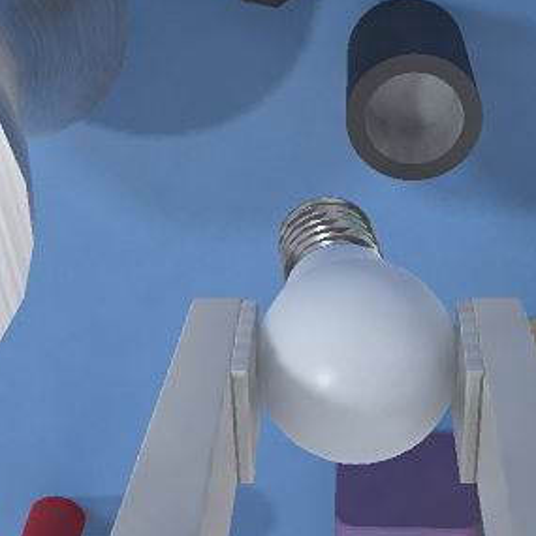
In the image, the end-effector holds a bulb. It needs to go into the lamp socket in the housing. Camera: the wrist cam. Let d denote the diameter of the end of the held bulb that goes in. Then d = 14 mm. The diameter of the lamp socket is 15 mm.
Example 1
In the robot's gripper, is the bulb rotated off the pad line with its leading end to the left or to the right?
Left
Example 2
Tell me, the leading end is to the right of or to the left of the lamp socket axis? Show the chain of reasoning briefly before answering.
Leading end at (325, 238), lamp socket at (414, 119)
Gap along the axis ≈ 17.9 mm
Pushed straight in, it lands at (328, 181)
Its miss has a component of 87.4 px to the left
Scale that way ≈ 6.47 px/mm
Offset = 87.4 / 6.47 = 13.5 mm
Answer: Left
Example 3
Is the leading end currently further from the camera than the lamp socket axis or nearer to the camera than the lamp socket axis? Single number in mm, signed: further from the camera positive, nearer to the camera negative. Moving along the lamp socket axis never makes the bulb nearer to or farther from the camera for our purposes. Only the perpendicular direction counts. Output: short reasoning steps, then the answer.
Leading end at (325, 238), lamp socket at (414, 119)
Gap along the axis ≈ 17.9 mm
Pushed straight in, it lands at (328, 181)
Its miss has a component of 60.1 px further from the camera
Scale that way ≈ 5.89 px/mm
Offset = 60.1 / 5.89 = 10.2 mm
Answer: 10.2
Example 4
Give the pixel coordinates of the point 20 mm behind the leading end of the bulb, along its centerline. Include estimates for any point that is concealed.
(345, 316)
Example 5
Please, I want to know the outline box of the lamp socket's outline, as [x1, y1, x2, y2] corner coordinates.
[365, 73, 463, 163]
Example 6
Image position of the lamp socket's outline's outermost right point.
(463, 117)
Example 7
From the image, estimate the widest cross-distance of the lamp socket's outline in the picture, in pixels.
99
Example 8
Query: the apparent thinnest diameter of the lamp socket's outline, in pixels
90
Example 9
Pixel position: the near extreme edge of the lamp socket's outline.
(413, 72)
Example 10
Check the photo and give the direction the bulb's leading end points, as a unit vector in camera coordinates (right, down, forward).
[-0.15, -0.45, 0.88]
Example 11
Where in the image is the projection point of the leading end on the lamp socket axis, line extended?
(420, 170)
